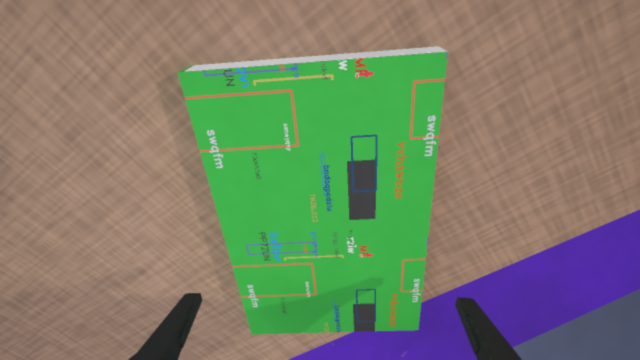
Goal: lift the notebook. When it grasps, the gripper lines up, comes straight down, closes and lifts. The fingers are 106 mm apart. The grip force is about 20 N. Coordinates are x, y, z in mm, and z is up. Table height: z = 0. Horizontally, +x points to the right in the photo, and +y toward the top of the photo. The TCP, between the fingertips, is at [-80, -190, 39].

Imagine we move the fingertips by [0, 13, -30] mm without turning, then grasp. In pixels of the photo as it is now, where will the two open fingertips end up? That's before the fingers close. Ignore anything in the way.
[217, 227] and [441, 230]

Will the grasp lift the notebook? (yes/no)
yes

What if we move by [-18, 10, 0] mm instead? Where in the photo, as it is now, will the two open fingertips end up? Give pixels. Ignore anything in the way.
[154, 277] and [416, 282]

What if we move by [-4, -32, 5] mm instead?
[200, 353] and [435, 358]

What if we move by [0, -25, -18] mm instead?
[222, 302] and [434, 306]

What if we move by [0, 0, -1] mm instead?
[202, 295] and [455, 299]

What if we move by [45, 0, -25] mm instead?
[311, 256] and [533, 259]
